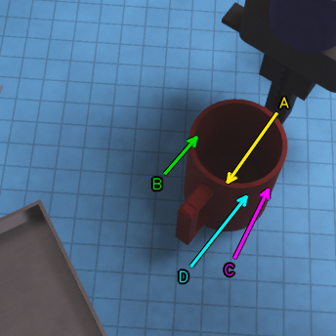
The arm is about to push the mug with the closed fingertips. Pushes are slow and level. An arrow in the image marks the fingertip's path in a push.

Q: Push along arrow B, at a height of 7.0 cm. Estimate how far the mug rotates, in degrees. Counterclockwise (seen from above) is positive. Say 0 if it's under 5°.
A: -27
